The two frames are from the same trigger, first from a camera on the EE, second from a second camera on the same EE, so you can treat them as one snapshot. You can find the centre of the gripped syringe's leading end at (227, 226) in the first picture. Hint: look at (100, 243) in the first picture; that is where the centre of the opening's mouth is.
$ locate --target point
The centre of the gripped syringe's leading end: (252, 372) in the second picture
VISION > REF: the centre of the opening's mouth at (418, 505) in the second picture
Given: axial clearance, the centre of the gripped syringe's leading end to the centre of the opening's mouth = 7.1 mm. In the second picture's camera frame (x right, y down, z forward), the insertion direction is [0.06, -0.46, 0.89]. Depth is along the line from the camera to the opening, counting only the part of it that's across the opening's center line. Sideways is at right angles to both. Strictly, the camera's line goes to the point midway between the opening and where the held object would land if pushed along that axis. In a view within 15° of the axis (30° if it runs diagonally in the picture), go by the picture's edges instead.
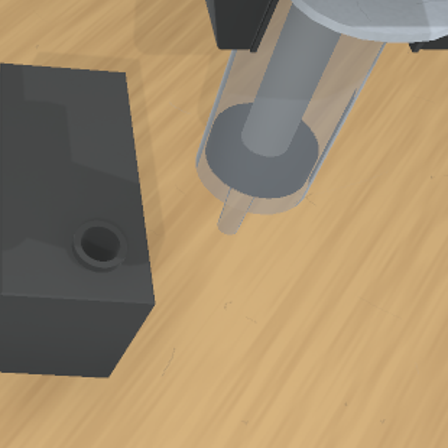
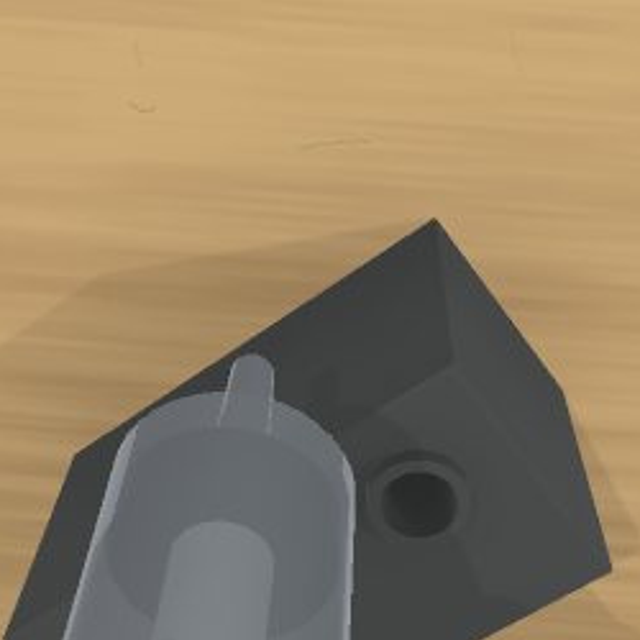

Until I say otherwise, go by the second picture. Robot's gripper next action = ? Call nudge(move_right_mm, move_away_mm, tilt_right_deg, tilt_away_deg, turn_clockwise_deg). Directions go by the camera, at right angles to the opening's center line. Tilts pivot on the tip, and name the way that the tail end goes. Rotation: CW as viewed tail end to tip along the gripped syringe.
nudge(19.7, 21.1, 1, -7, 0)
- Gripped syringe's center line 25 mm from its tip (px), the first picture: (257, 156)
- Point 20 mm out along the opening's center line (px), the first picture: (120, 197)
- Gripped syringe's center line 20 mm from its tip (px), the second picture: (233, 488)
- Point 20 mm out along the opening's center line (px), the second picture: (425, 608)
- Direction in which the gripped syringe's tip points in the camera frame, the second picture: [0.07, -0.56, 0.83]
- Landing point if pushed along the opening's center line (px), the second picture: (257, 343)
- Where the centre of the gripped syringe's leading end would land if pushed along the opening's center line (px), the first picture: (217, 241)

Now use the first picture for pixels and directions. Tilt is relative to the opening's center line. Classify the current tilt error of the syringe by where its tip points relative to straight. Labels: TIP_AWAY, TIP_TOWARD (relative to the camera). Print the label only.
TIP_TOWARD

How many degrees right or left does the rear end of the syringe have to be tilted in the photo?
7° right.

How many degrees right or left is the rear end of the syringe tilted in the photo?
7° left.
